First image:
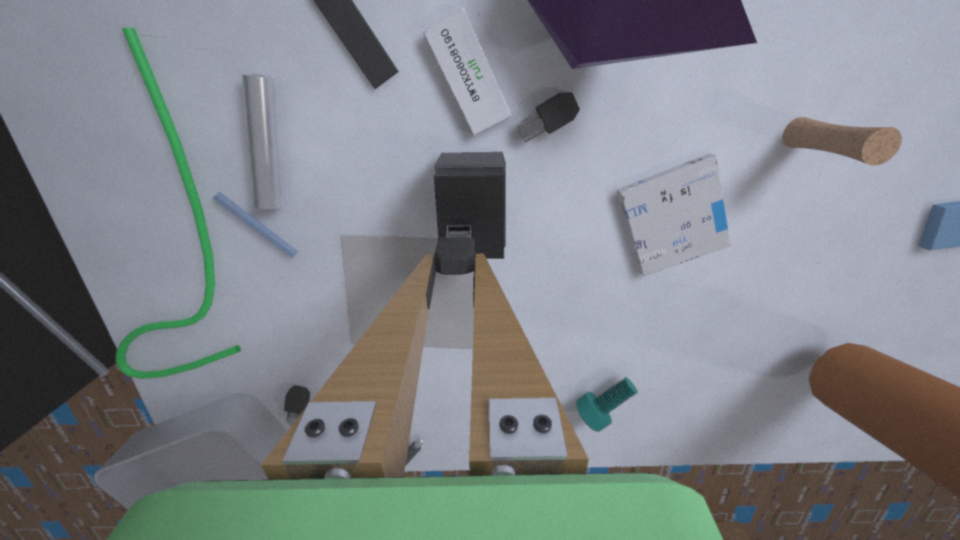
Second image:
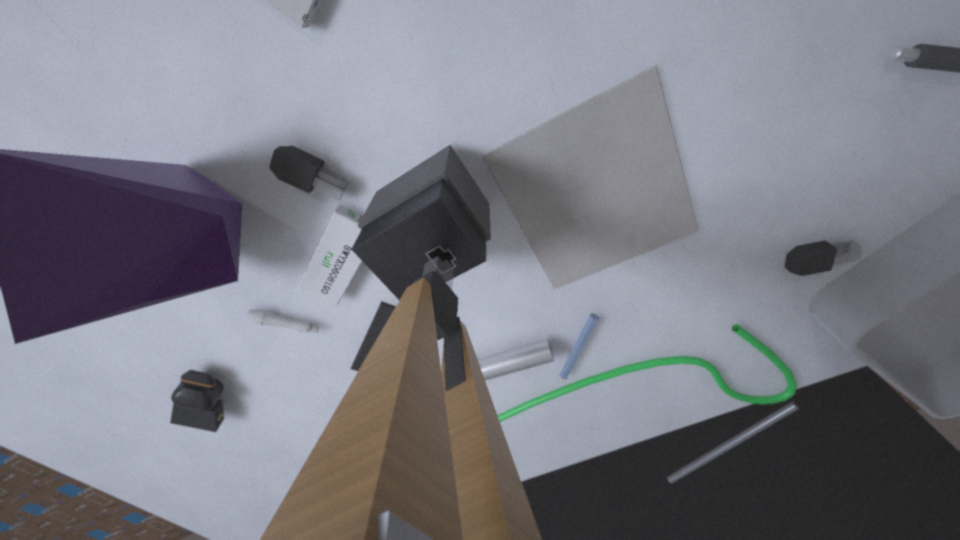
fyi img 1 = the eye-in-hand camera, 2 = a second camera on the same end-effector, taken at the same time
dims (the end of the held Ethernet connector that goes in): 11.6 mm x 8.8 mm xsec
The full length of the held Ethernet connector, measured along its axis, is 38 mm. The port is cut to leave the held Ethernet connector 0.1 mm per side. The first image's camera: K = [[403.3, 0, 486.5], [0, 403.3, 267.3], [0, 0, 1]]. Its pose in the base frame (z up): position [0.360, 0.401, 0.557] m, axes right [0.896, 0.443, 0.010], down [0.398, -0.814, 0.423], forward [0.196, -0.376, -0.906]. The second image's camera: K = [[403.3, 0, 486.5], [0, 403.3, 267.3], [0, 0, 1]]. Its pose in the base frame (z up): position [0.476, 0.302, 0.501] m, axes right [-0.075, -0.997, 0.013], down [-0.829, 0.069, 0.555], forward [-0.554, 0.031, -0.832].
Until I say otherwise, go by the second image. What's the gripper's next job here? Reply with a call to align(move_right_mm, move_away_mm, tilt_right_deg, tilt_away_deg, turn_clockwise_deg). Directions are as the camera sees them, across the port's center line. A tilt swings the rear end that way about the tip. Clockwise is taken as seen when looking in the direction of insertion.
align(0.0, 0.0, 0, 0, 0)
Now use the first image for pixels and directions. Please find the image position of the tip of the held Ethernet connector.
x=458, y=237
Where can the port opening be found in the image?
x=459, y=232
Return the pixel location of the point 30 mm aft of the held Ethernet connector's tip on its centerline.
x=454, y=260
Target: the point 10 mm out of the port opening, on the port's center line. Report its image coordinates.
x=457, y=238
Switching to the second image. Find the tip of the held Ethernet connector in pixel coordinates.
x=439, y=269
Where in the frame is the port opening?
x=441, y=260
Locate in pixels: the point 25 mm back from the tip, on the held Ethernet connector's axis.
x=433, y=306
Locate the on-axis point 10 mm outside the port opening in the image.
x=439, y=272
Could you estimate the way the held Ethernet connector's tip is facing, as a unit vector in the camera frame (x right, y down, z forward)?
[-0.01, -0.55, 0.83]
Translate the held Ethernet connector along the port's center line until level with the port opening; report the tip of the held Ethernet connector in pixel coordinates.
x=441, y=260
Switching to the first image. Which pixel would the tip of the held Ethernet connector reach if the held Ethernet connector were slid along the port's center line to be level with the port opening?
x=459, y=232
